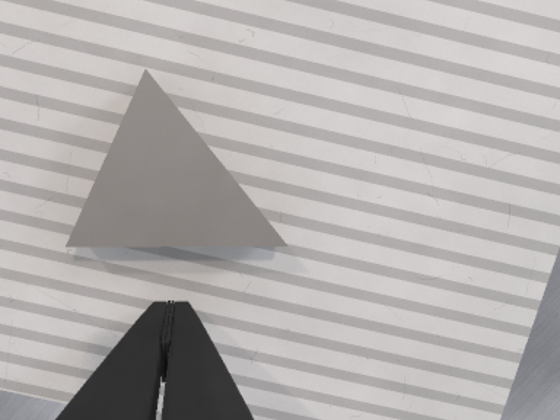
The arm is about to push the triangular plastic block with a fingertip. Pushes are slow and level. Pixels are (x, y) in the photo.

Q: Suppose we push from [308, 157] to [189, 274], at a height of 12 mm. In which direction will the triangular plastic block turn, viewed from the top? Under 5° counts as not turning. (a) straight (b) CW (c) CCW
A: b
